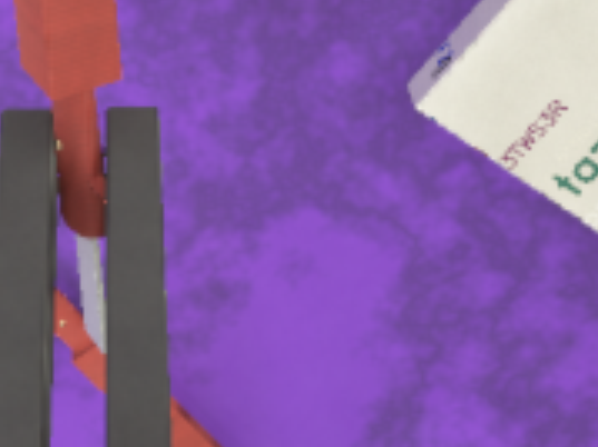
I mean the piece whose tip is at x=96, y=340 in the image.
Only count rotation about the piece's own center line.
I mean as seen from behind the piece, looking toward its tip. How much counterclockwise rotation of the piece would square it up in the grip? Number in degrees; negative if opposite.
-25.2

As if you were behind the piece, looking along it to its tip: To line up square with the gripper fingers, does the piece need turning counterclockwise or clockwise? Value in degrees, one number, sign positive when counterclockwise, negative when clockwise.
-25.2

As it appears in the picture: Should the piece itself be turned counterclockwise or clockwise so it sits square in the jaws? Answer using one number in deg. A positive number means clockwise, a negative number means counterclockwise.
+25.2

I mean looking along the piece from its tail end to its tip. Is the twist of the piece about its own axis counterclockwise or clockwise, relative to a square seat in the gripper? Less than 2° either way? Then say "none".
counterclockwise
